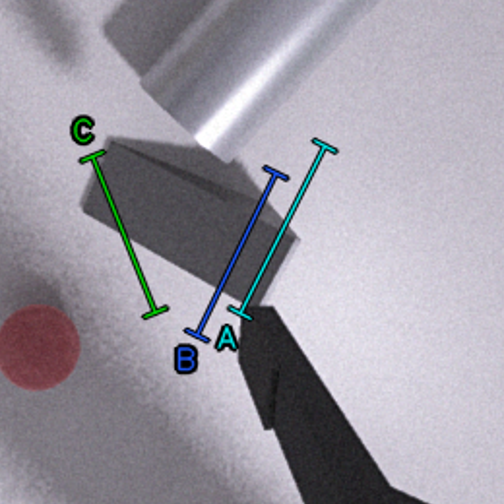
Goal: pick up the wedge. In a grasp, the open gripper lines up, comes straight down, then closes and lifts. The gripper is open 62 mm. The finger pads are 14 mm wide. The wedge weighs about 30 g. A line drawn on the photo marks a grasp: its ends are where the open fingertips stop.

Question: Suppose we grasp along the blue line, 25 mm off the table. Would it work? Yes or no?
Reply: Yes
